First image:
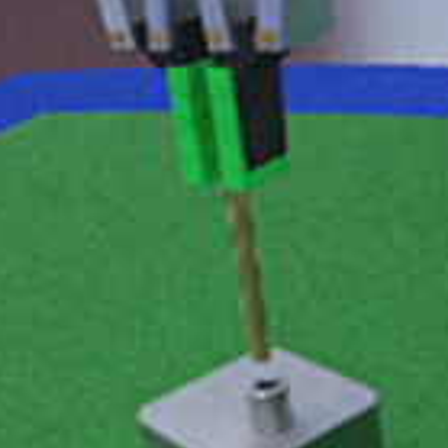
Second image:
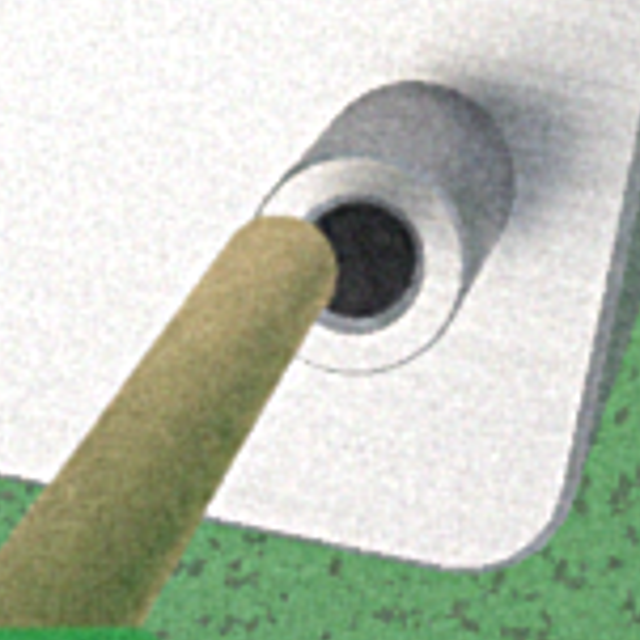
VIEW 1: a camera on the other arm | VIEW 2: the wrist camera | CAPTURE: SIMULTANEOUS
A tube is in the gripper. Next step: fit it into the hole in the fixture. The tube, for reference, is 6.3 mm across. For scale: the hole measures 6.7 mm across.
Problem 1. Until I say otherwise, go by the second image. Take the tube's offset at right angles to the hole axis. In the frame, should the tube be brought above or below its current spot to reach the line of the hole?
Below
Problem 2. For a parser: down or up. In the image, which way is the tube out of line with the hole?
up
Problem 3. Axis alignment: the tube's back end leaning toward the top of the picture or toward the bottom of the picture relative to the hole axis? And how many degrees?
down, 1 deg
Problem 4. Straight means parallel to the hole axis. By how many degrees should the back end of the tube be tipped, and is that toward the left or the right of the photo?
2°, toward the left.
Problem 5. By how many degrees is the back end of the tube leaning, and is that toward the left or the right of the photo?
2°, toward the right.
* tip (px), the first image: [260, 357]
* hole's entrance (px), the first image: [266, 383]
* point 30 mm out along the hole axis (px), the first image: [251, 287]
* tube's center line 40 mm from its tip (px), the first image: [242, 228]
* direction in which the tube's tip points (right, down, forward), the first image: [0.09, 0.82, 0.56]
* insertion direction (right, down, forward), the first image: [0.11, 0.84, 0.53]
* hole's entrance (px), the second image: [354, 264]
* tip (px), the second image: [276, 271]
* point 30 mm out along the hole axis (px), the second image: [176, 515]
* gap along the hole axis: 6.9 mm
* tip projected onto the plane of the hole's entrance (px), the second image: [312, 227]
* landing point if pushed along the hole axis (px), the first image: [264, 378]
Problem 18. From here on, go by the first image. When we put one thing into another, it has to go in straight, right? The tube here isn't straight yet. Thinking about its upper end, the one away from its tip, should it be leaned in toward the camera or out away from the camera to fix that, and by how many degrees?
Out away from the camera, 3 degrees.
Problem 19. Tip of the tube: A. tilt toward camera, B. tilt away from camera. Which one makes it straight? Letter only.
A
